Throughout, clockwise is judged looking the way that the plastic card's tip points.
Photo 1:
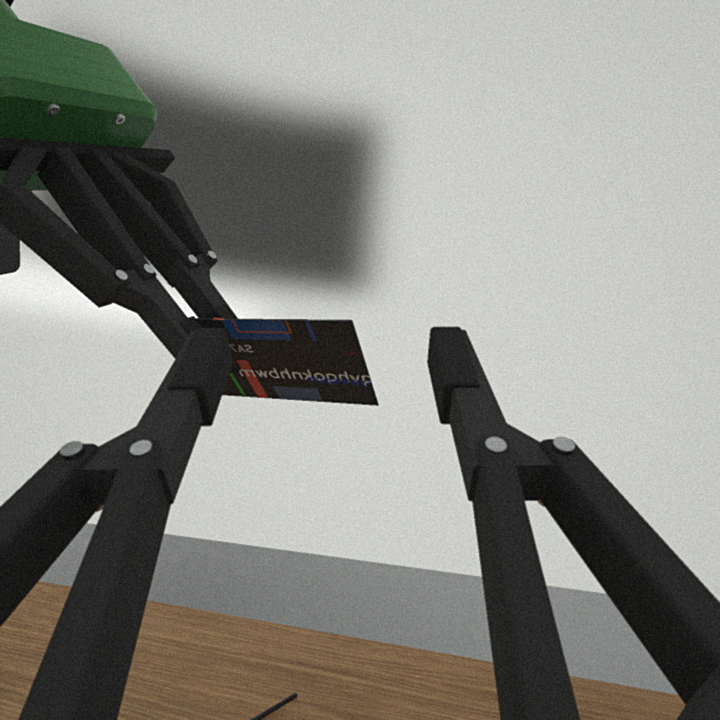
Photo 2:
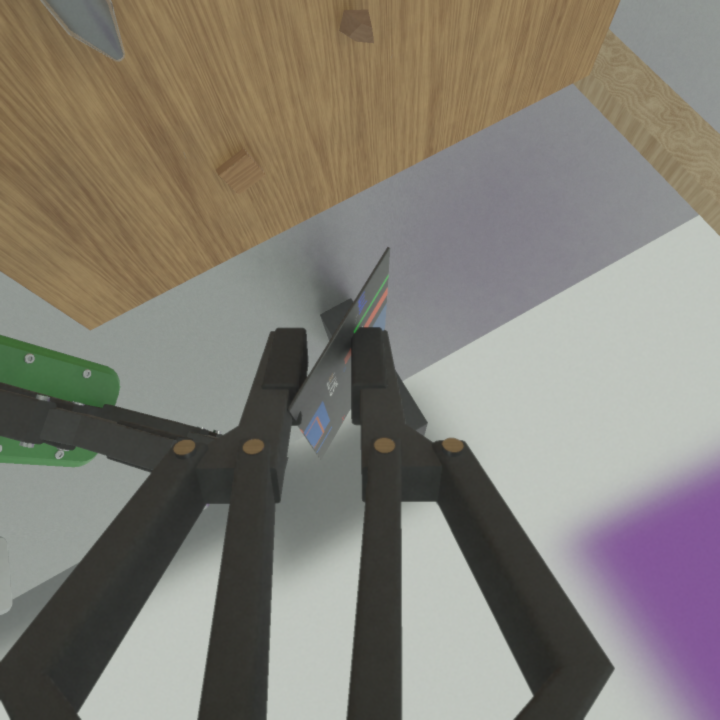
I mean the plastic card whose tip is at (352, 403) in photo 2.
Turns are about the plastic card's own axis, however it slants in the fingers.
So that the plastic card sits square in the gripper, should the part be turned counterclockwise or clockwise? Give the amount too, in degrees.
Counterclockwise, 30°
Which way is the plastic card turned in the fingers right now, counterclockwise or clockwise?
Clockwise
